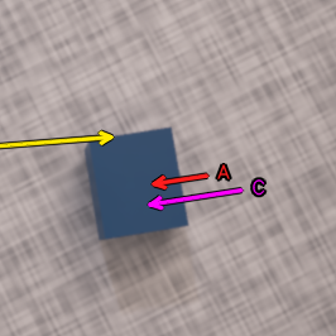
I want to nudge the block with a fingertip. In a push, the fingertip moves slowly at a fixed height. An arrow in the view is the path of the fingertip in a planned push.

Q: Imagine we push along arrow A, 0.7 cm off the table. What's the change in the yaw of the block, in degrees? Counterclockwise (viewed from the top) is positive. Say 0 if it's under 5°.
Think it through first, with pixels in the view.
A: The push goes from (206, 175) to (154, 183).
In the view, it goes mostly left.
The center of mass is at (133, 186).
The push's line passes through the center of mass.
Pushing left, through the center of mass, slides it with almost no turn.
Answer: 0
